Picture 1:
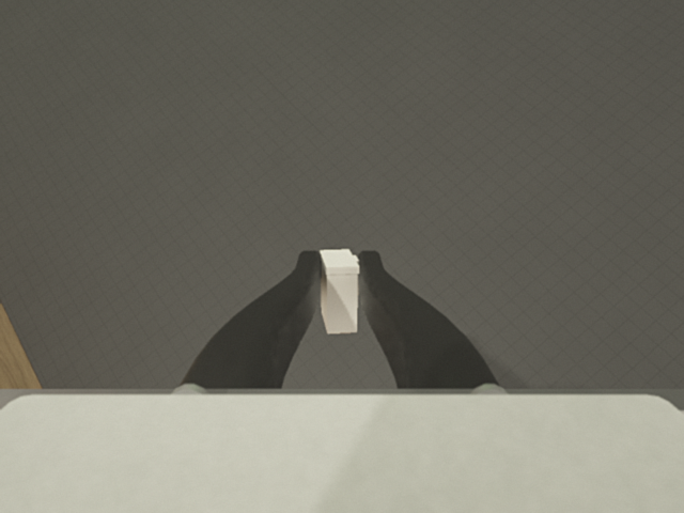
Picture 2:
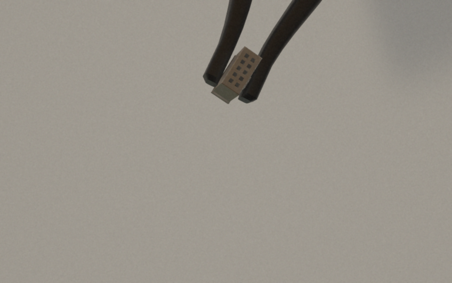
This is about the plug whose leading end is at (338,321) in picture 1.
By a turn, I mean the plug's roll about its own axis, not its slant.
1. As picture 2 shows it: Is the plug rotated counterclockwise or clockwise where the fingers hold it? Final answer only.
Clockwise
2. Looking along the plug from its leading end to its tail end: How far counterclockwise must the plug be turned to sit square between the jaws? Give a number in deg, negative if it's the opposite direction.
7
